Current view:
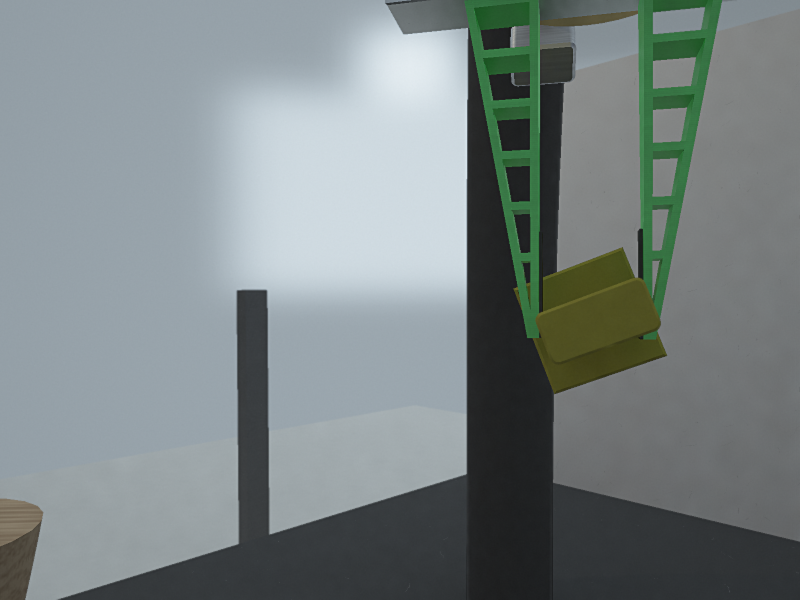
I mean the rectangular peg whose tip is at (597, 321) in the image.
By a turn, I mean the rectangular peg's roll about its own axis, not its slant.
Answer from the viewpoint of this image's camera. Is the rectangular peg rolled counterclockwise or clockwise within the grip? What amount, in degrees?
21 degrees counterclockwise
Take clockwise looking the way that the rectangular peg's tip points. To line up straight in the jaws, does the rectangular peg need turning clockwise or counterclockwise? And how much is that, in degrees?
21 degrees counterclockwise
